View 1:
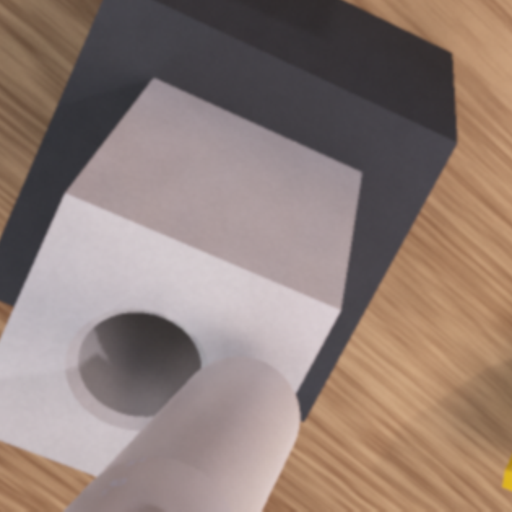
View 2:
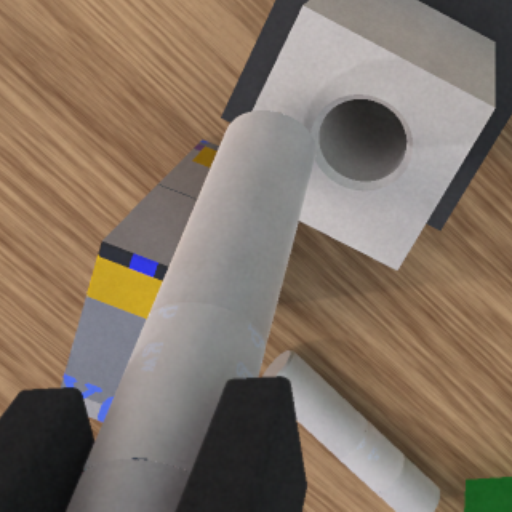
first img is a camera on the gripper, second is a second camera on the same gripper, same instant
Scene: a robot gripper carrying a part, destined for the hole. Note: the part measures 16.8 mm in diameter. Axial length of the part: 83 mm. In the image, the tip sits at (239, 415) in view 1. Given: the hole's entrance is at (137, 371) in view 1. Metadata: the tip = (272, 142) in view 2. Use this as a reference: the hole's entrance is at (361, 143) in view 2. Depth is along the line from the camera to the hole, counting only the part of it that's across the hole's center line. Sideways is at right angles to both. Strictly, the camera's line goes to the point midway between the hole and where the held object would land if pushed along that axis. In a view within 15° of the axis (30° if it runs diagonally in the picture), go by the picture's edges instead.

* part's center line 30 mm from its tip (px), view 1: (181, 498)
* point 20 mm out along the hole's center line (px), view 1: (96, 463)
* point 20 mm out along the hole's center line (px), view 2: (340, 189)
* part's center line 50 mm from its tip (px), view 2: (185, 397)
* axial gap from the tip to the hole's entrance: 7.3 mm
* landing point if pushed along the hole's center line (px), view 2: (282, 127)
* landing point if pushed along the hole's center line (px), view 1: (248, 384)

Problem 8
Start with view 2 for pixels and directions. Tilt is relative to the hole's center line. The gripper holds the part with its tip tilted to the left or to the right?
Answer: The tip is tilted to the left.

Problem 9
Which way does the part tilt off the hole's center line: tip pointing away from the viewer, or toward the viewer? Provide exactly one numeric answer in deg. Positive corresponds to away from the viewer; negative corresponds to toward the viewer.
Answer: -16

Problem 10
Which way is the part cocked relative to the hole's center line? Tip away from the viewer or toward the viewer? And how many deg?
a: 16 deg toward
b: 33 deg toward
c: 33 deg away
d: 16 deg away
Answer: a

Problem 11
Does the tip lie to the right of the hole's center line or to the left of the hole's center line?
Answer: left

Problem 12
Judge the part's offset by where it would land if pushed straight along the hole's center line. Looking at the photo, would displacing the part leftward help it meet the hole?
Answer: No
